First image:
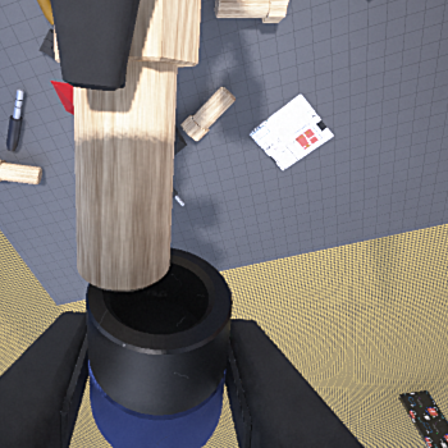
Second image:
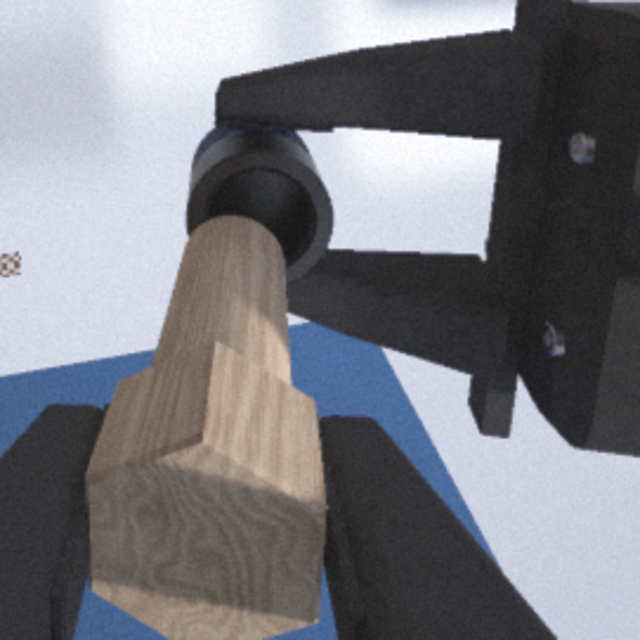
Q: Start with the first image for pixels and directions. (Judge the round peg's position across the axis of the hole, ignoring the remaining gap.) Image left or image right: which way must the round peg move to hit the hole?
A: Image right

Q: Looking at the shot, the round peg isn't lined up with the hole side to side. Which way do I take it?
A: Right

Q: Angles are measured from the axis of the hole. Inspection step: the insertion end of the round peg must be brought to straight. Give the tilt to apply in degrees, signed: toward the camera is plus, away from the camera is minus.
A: -5°

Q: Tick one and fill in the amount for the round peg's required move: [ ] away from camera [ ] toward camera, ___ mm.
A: Toward camera, 4.9 mm
